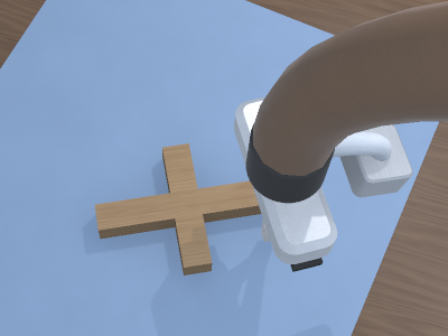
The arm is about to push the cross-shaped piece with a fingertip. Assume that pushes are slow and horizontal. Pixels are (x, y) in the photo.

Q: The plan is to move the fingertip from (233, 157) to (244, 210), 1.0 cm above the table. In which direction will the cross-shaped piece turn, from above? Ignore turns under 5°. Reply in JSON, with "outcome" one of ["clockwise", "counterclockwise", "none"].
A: {"outcome": "clockwise"}

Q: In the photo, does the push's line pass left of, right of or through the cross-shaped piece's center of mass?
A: Right of it

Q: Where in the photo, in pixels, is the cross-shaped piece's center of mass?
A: (186, 208)
